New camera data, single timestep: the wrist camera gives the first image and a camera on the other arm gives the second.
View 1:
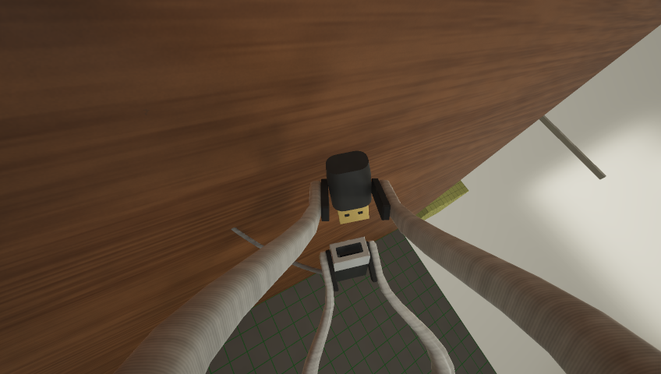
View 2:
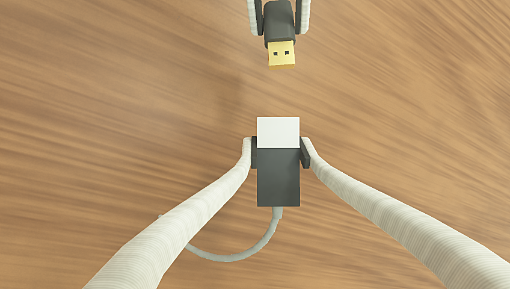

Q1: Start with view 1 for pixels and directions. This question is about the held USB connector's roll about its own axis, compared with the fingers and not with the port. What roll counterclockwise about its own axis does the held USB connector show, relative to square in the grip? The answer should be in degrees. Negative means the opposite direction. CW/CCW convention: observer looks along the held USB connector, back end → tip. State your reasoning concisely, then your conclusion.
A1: Across its tip, its midline runs from (339, 220) to (367, 214)
Square in the fingers, that would run from (338, 218) to (368, 215)
So it's rolled about 7° counterclockwise
=> 7

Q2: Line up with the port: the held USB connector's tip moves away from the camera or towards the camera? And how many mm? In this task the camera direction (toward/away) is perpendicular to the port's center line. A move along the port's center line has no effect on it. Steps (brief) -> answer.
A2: View 1: tip at (353, 217), port at (349, 249)
View 2: tip at (281, 67), port at (277, 118)
Let g be the gap along the axis, d the offset away from view 1's camera, and s the offset to the right in view 1
s ≈ 1.3 mm
In view 1 it looks 13.1 mm out along the axis: 0.31 g + 0.95 d - 0.01 s = 13.1
In view 2 it looks 23.9 mm out along the axis: 0.99 g - 0.15 d + 0.03 s = 23.9
Solving: g = 25.0 mm, d = 5.7 mm
=> towards, 5.7 mm

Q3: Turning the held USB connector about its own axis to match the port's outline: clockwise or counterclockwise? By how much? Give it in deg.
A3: counterclockwise, 3°

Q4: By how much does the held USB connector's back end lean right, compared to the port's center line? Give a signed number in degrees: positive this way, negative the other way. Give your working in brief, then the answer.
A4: Tip at (353, 217)
30 mm back along its center line: (347, 167)
If it were straight, that would be at (355, 177)
The difference has a component of 8.2 px left
At about 3.12 px/mm, that's 8.2 / 3.12 = 2.6 mm
Its back end leans asin(2.6 / 30) = 5° that way, so its tip points right
=> -5

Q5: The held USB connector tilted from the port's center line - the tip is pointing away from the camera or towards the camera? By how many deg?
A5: towards, 8°

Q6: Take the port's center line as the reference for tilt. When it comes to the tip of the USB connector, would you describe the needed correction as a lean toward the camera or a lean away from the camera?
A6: Away

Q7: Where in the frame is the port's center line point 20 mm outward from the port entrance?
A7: (349, 234)

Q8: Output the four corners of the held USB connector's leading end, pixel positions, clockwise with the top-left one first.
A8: (338, 215), (366, 209), (369, 218), (340, 224)

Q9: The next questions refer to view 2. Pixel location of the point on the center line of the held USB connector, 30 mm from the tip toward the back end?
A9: (277, 11)

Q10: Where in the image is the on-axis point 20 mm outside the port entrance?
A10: (276, 73)

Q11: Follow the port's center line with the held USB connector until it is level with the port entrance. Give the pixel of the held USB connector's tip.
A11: (282, 120)

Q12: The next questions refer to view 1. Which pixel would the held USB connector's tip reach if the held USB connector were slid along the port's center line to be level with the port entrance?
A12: (352, 238)

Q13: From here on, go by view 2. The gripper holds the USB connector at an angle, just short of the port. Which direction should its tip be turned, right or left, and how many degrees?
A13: Left, 4 degrees
